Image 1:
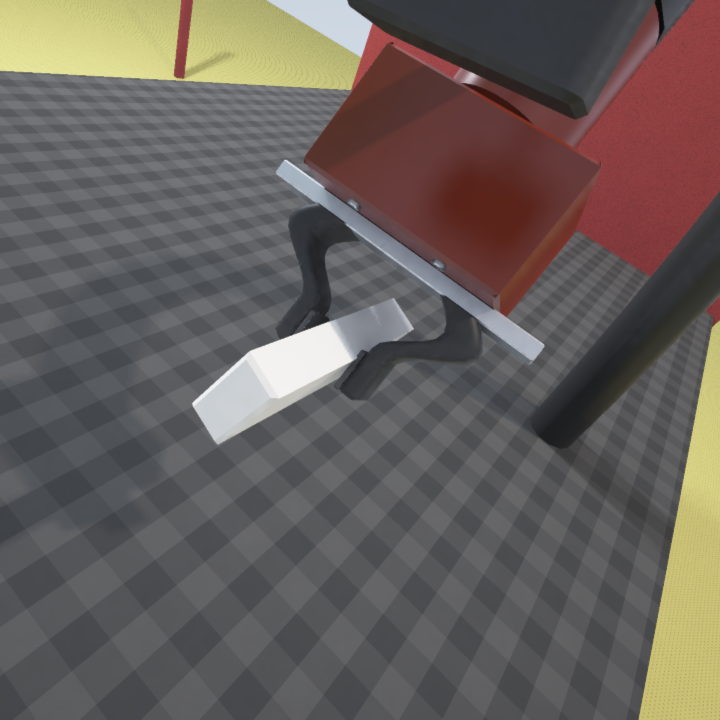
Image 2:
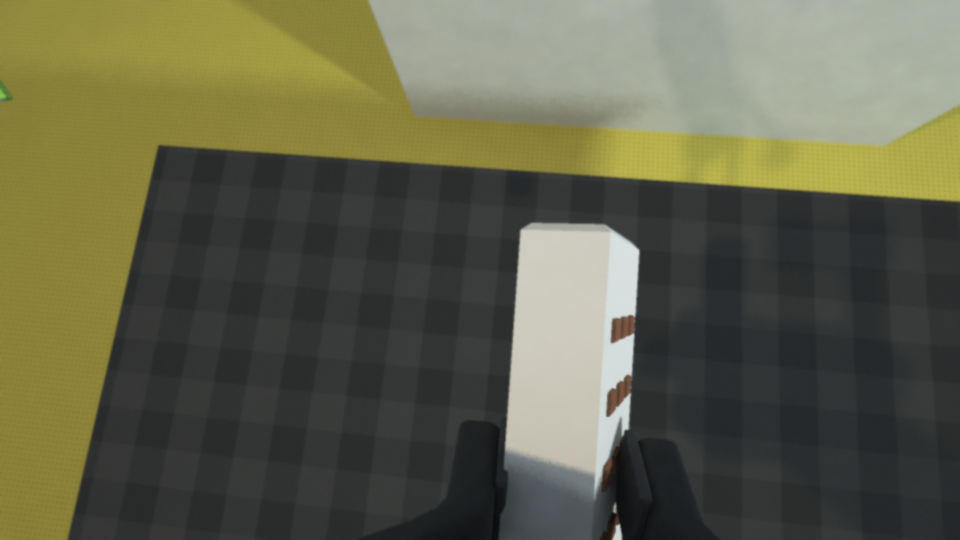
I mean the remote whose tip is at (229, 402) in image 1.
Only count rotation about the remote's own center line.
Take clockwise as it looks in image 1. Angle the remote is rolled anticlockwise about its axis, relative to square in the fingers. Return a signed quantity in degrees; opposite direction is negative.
-21
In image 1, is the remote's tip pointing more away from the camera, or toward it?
Toward
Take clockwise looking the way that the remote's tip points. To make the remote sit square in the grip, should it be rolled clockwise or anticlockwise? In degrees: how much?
21° clockwise
